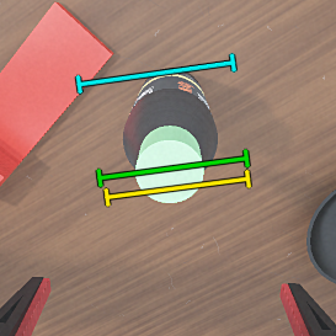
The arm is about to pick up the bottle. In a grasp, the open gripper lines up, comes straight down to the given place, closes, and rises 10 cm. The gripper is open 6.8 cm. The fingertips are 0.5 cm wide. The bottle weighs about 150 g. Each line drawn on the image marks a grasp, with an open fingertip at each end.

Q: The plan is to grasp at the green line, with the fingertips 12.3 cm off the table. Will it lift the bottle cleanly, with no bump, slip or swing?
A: Yes
